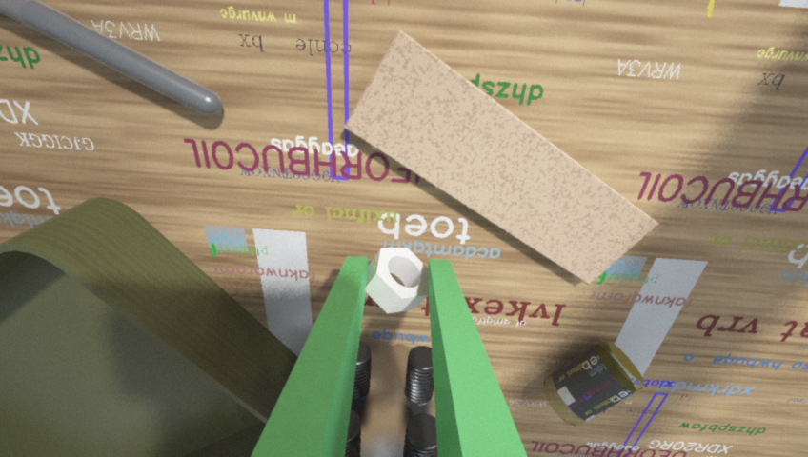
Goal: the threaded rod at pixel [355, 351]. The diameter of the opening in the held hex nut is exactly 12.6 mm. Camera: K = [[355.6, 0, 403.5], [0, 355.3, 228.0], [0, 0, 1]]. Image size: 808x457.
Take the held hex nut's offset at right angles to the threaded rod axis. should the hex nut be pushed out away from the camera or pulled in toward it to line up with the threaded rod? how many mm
pulled in toward the camera, 2.6 mm
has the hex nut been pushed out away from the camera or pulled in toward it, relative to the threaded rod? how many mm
pushed out away from the camera, 2.6 mm
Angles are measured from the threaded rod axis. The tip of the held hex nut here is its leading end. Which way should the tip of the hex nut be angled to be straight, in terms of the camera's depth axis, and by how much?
Toward the camera, 17°
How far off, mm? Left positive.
-11.9 mm
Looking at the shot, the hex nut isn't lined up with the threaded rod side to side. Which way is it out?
Right
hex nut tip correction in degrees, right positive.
24
